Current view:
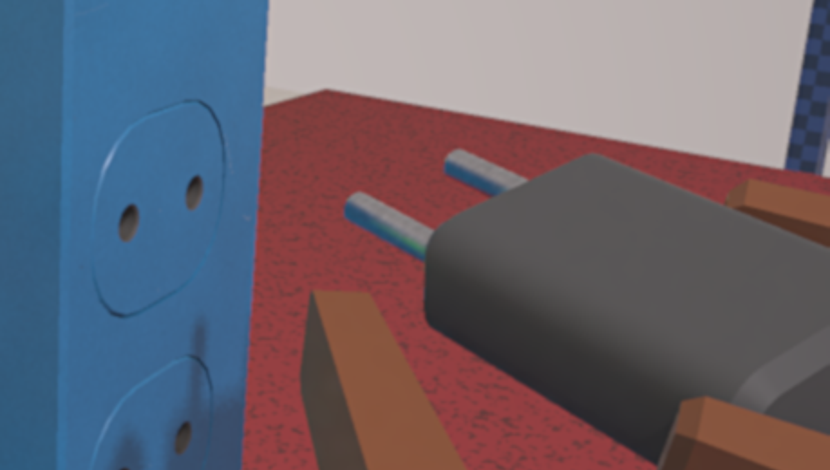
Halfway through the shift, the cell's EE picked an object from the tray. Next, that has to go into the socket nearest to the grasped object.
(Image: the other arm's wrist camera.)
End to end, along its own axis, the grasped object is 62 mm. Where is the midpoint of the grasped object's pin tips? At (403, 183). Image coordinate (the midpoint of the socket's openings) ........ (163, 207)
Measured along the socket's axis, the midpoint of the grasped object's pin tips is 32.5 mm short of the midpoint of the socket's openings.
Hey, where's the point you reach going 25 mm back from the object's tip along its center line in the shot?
(546, 255)
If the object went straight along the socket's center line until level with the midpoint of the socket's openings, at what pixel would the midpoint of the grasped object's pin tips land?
(203, 146)
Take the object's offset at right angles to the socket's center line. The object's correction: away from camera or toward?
Toward the camera.
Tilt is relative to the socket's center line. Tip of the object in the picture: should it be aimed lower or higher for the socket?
lower
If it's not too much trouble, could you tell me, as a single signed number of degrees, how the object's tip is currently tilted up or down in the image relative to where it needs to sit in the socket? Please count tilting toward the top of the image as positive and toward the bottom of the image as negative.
+14°
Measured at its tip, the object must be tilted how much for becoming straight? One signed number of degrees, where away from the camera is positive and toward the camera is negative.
-20°
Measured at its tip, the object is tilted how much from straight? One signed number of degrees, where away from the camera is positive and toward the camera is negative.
+20°
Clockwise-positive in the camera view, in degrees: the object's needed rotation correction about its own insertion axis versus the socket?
13°
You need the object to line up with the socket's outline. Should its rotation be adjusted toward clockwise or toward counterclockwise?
It should be adjusted toward clockwise.
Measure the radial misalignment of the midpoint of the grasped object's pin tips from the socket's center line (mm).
13.6
